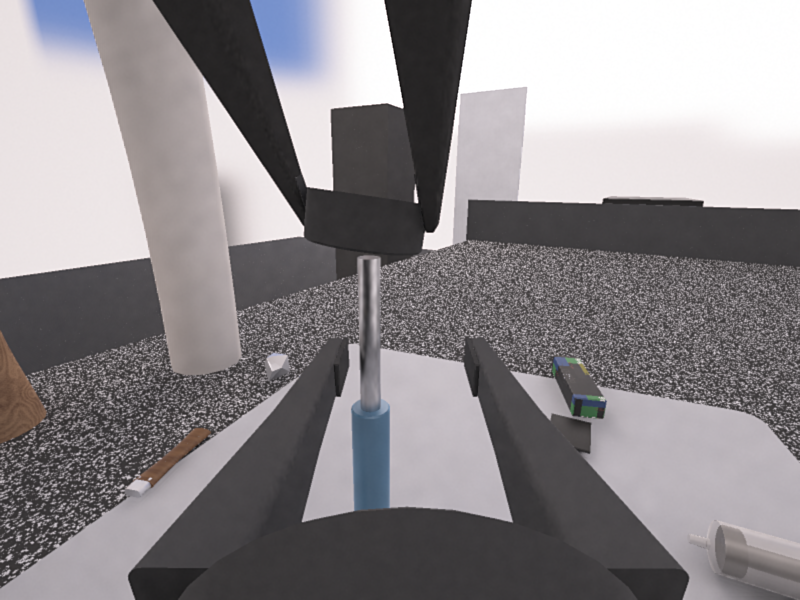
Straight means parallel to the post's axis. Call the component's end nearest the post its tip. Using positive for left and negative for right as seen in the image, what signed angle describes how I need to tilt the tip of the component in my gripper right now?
-7.5°
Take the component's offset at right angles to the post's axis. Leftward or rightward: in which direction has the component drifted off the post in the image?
Leftward
